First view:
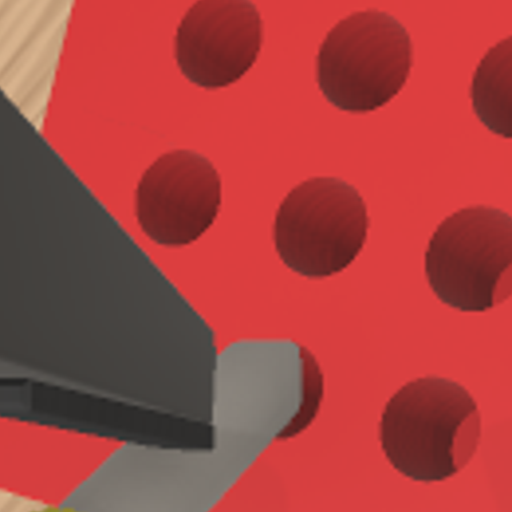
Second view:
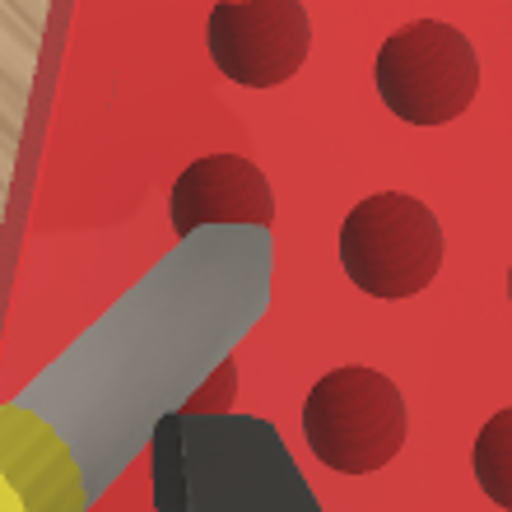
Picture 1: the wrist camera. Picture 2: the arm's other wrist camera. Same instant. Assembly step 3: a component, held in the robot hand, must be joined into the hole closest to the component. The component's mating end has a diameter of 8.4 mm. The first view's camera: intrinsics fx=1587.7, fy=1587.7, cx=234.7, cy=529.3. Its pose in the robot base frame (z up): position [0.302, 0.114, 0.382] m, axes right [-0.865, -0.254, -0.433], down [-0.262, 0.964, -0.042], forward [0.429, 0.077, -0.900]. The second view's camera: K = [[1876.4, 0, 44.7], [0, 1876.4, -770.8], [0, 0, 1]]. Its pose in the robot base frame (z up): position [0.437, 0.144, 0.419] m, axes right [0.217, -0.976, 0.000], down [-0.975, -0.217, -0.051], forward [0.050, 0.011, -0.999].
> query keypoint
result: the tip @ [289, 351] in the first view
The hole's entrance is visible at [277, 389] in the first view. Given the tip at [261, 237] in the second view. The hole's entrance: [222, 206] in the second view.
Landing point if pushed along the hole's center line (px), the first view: [297, 354]
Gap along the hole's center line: 1.7 mm
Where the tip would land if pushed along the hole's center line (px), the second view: [258, 227]

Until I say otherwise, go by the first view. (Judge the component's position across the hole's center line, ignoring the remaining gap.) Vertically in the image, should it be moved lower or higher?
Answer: Lower
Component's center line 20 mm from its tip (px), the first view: [195, 447]
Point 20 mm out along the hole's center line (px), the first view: [174, 359]
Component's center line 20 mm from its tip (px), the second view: [155, 345]

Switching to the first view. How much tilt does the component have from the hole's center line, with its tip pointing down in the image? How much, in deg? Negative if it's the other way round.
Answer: -29.3

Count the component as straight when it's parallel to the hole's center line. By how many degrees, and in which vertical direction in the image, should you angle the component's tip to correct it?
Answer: 29.3° down
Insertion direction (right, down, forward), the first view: [0.43, 0.04, 0.90]
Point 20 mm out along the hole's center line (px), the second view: [246, 328]
